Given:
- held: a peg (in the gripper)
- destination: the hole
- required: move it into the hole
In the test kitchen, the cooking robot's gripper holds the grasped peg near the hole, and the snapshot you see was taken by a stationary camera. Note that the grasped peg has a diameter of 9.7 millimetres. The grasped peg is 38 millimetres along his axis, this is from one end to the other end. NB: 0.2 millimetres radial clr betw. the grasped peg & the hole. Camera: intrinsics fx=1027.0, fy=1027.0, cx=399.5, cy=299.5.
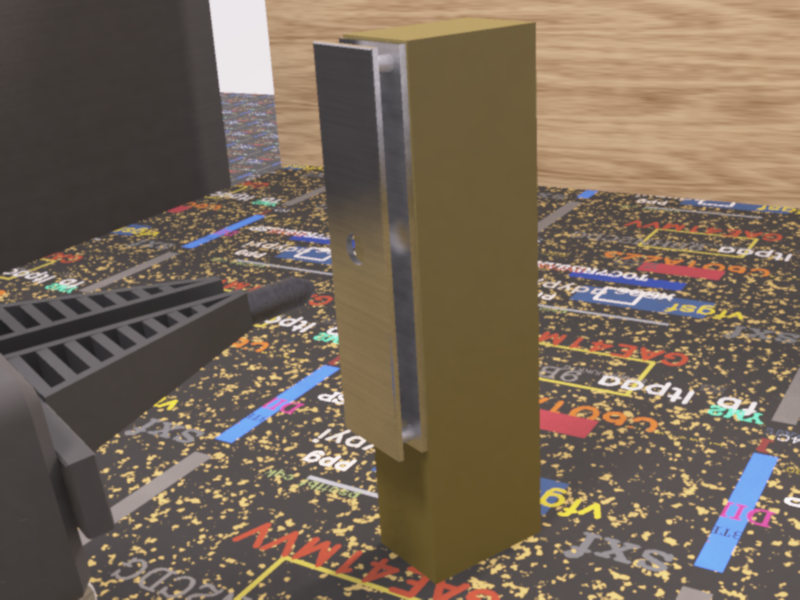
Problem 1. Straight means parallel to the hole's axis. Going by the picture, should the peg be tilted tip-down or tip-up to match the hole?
tip-down
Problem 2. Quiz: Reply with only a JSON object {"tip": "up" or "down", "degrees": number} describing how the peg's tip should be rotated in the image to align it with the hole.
{"tip": "down", "degrees": 3}
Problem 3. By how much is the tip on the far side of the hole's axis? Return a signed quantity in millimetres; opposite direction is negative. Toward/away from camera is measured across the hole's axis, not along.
-5
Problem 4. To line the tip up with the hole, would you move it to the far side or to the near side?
Far side
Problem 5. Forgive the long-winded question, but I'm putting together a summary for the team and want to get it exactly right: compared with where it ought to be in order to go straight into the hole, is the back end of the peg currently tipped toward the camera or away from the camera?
Toward
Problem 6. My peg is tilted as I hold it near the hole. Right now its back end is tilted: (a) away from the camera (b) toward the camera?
b
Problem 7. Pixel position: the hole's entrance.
(355, 249)
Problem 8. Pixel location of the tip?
(311, 287)
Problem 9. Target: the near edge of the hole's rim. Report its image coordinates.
(363, 246)
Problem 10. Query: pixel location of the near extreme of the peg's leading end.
(315, 286)
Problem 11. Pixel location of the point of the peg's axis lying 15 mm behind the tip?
(270, 301)
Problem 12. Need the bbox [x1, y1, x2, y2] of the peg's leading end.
[307, 280, 315, 293]
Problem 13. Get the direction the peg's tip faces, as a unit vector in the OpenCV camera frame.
[0.72, -0.28, 0.63]
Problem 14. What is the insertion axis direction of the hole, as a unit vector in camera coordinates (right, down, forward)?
[0.81, -0.25, 0.53]
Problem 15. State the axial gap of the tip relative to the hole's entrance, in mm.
21 mm
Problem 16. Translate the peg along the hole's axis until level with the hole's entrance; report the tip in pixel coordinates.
(369, 270)
